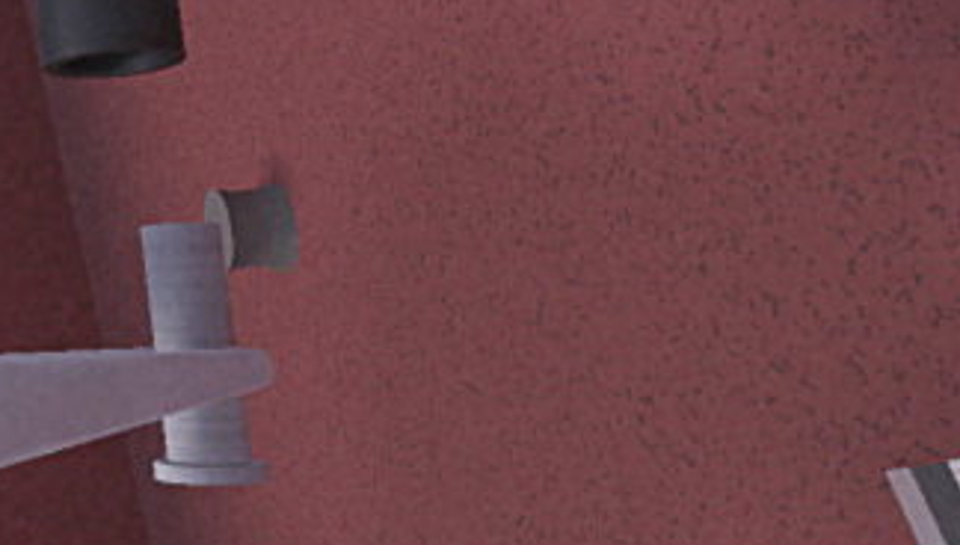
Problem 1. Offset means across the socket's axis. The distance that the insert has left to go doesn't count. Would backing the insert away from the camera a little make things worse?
Yes

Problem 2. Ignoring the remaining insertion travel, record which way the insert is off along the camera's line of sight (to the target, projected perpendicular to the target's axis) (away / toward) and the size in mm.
Away, 28 mm

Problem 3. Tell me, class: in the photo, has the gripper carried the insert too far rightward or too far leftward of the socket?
It has carried it too far rightward.

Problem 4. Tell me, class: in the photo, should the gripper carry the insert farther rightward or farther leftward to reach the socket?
It should carry it farther leftward.
